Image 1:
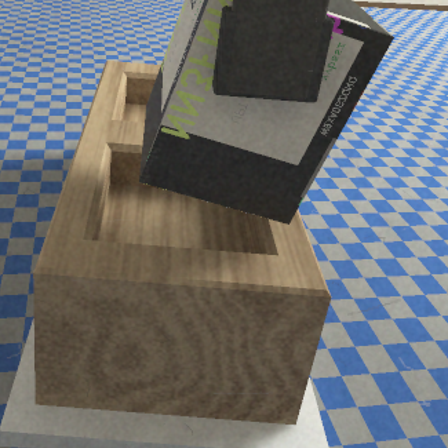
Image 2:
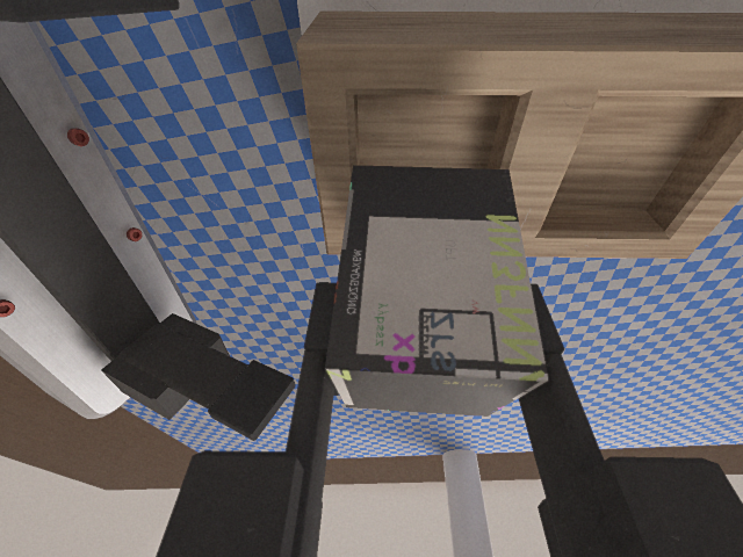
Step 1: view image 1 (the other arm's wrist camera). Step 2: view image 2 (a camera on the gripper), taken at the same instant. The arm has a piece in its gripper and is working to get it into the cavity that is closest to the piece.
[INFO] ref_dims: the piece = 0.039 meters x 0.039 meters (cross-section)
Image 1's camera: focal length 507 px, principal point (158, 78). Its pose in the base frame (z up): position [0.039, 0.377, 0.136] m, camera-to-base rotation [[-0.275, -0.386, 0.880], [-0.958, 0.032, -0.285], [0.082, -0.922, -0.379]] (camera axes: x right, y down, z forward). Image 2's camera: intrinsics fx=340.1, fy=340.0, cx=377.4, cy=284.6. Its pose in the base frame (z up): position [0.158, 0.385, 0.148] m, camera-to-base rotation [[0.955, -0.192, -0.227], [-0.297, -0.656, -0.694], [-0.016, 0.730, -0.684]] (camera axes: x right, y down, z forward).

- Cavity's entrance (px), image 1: (179, 190)
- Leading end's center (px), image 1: (209, 159)
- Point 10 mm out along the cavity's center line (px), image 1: (182, 160)
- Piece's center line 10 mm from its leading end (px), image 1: (222, 129)
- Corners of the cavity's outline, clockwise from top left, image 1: (111, 145), (245, 156), (269, 249), (92, 234)
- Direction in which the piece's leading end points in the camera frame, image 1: [-0.31, 0.86, 0.41]
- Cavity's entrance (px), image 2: (428, 175)
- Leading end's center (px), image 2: (422, 218)
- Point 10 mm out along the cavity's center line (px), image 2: (431, 192)
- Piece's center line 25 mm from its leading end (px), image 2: (423, 290)
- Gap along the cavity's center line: 12.5 mm
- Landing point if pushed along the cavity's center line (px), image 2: (419, 195)
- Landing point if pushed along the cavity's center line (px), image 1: (204, 196)
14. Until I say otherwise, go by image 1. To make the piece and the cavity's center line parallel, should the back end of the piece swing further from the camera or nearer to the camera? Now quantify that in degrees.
1 degree further
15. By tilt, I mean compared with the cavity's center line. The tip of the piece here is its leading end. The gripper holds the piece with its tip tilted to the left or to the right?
The tip is tilted to the left.
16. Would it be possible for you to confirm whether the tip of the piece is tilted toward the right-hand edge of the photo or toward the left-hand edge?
It is tilted toward the left-hand edge.
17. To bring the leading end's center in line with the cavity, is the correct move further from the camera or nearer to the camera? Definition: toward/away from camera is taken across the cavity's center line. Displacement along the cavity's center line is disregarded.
Further
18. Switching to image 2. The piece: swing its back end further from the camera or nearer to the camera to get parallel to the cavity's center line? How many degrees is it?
13 degrees nearer
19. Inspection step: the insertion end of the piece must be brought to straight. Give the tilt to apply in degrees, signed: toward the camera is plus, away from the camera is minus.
-13°
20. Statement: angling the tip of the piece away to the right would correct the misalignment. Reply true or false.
false
